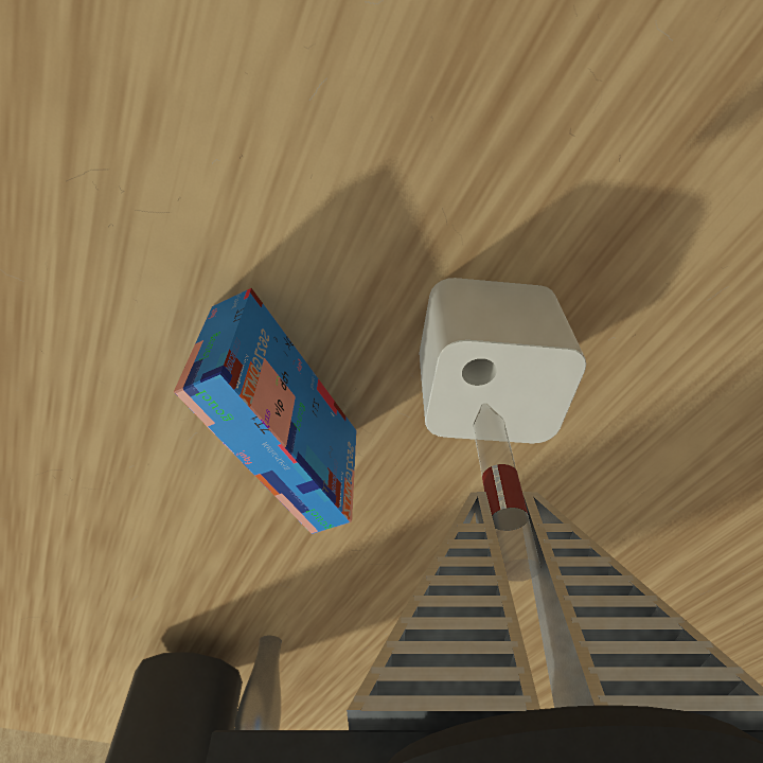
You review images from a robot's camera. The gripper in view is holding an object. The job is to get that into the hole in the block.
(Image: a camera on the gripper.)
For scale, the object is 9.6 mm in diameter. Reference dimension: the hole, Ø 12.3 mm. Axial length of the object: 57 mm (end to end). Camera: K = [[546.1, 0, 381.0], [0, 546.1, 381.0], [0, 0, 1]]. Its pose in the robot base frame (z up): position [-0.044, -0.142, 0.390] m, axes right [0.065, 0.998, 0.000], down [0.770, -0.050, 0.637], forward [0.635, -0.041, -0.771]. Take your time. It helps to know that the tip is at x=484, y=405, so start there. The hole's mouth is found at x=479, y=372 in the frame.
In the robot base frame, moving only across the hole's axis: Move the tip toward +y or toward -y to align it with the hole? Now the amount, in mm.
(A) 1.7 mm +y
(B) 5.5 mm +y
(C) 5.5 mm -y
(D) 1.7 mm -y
A

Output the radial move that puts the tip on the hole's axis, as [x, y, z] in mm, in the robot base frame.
[5.1, 1.7, 0.0]

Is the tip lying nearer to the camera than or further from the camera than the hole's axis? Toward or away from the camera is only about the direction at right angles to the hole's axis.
nearer

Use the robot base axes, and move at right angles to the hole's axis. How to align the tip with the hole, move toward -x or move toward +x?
+x
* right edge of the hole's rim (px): x=496, y=368
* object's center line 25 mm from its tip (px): x=497, y=465
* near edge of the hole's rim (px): x=476, y=359
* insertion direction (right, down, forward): [0.00, -0.64, 0.77]
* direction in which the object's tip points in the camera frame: [0.00, -0.64, 0.77]
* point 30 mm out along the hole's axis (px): x=492, y=432
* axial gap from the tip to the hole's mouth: 23.2 mm
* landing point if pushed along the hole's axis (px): x=474, y=361
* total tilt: 0 deg
